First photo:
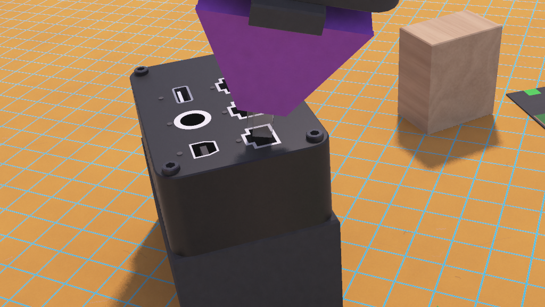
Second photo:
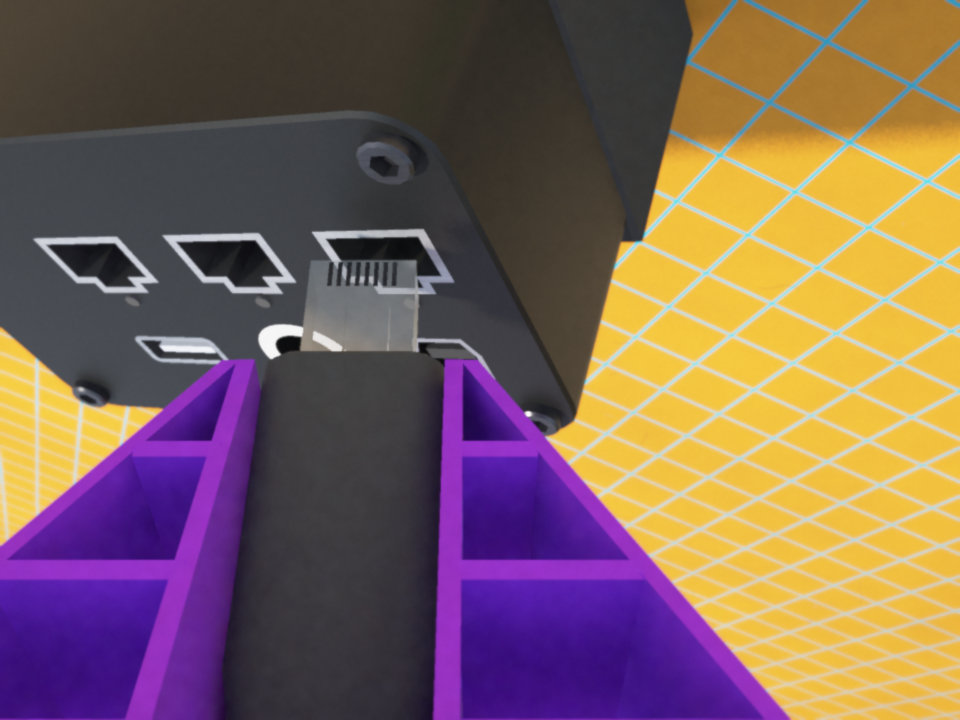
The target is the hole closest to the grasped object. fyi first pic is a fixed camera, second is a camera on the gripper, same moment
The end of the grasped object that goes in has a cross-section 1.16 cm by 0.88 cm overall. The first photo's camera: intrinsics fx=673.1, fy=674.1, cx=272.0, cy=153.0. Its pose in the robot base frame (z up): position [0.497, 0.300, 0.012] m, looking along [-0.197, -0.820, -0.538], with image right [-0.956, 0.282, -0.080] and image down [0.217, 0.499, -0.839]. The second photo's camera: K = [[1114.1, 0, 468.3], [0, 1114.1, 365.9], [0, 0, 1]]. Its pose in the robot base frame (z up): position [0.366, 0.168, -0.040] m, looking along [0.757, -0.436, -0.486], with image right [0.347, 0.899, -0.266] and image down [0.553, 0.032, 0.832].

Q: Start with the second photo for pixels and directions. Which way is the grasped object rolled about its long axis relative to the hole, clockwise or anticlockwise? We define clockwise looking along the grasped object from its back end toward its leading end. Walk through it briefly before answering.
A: Across its leading end, its midline runs from [314, 279] to [417, 279]
Matched to the hole, that would run from [319, 290] to [413, 266]
So it's rolled about 20° clockwise
So: Clockwise
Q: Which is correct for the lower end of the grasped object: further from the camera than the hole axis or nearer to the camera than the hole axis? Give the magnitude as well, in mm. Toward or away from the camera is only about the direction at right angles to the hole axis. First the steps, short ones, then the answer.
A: The second photo: leading end at [365, 279], hole at [383, 257]
The first photo: leading end at [263, 125], hole at [262, 135]
Let g be the gap along the axis, d the offset away from the second photo's camera, and s the offset to the right in the second photo
s ≈ -1.0 mm
In the second photo it looks 3.0 mm out along the axis: 0.84 g + 0.54 d = 3.0
In the first photo it looks 0.7 mm across the axis (right is positive): -0.91 d - 0.42 s = 0.7
Solving: g = 3.8 mm, d = -0.3 mm
So: Nearer, 0.3 mm
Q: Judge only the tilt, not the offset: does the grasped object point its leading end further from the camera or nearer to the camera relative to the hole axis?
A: Further
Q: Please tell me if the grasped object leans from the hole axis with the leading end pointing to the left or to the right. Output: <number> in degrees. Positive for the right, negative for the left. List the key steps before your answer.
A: Leading end at [365, 279]
30 mm back along its center line: [348, 512]
If it were straight, that would be at [271, 519]
The difference has a component of 67.5 px to the right
At about 10.28 px/mm, that's 67.5 / 10.28 = 6.6 mm
Its back end leans asin(6.6 / 30) = 13° that way, so its leading end points to the left
So: -13
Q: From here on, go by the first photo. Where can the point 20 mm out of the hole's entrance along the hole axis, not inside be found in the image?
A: [257, 84]
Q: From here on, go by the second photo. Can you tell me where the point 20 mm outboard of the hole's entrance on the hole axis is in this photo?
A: [326, 405]
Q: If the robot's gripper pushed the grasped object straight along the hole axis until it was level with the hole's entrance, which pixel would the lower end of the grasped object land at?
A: [376, 252]
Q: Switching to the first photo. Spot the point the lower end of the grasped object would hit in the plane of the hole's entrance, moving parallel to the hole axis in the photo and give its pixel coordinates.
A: [264, 134]
